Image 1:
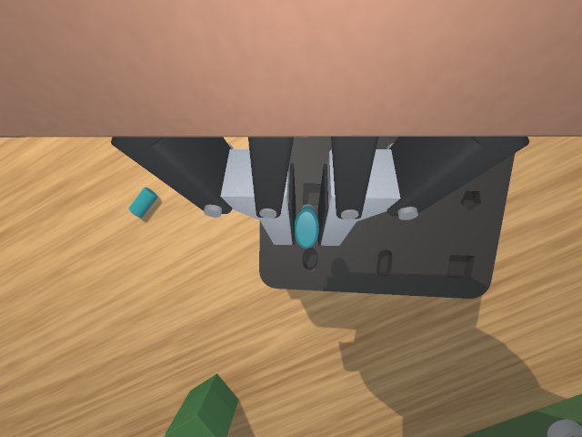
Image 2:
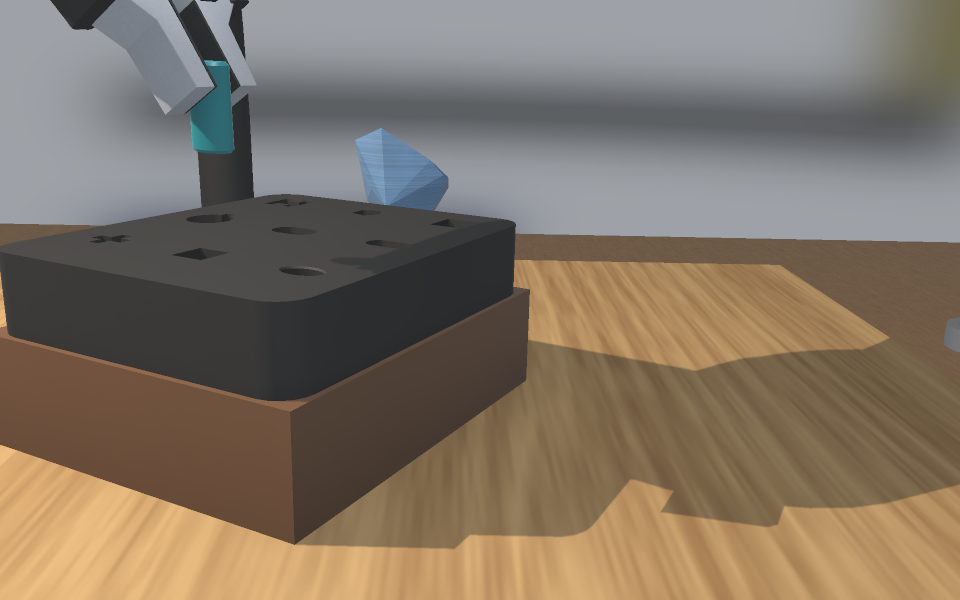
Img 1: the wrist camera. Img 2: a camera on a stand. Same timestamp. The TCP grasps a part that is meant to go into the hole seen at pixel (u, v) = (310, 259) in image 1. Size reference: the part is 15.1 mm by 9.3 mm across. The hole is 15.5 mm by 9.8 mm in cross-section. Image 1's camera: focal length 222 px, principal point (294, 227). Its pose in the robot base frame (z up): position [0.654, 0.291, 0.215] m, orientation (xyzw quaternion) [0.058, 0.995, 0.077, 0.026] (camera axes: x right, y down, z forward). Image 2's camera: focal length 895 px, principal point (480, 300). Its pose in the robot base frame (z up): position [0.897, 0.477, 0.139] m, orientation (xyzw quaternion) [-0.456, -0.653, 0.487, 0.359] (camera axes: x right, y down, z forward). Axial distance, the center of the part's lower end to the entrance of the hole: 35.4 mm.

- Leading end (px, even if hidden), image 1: (307, 219)
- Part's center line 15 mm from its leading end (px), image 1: (307, 224)
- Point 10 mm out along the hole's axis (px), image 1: (310, 264)
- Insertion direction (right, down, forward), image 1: [0.04, -0.16, 0.99]
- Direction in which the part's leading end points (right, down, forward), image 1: [0.08, -0.17, 0.98]
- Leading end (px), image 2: (213, 151)
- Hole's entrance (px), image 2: (302, 270)
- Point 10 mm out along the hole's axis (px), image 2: (301, 239)
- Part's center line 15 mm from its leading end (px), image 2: (210, 103)
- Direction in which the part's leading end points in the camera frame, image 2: [-0.02, 0.95, 0.30]
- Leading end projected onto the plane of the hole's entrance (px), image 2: (219, 260)
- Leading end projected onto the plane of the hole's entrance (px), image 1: (307, 212)
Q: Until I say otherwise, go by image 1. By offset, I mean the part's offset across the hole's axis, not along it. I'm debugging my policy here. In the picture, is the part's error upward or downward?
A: Upward
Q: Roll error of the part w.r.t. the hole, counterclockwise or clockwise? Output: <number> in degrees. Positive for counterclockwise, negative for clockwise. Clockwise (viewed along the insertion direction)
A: +2
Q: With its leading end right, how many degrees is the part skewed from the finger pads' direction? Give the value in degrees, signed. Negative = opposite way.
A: +2
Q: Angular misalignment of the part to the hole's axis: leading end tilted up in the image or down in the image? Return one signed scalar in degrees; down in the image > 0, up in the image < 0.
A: -1
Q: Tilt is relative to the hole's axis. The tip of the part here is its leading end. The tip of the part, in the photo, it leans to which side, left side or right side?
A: right
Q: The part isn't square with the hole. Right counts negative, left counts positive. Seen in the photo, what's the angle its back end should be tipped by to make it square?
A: -2°
